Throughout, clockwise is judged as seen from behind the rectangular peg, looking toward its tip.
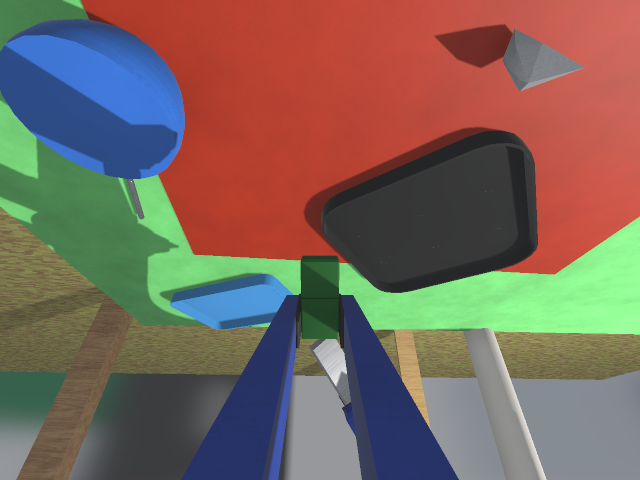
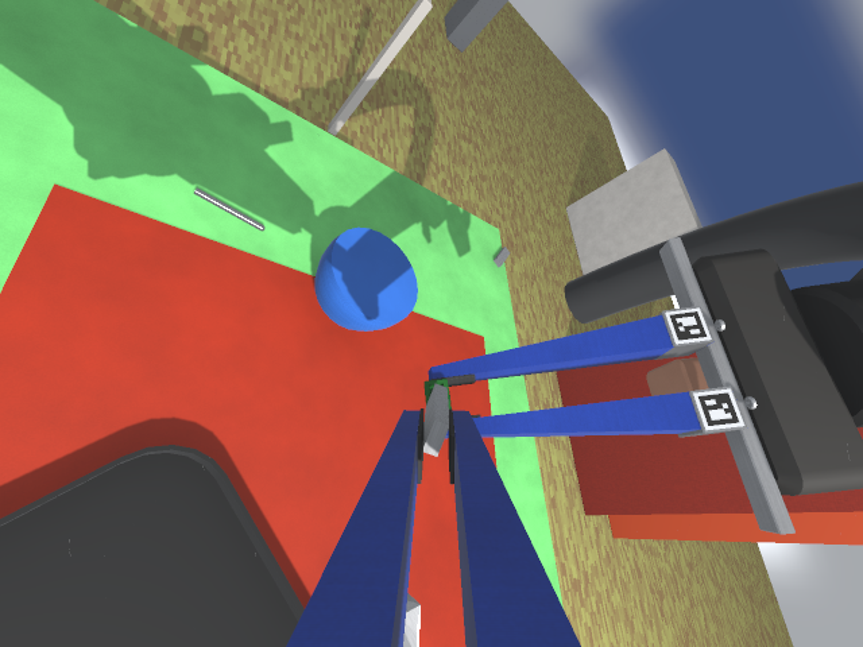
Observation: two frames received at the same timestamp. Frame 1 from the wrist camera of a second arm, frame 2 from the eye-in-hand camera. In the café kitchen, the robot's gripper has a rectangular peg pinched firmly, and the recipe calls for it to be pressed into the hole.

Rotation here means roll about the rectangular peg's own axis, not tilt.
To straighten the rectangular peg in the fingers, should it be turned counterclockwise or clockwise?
counterclockwise
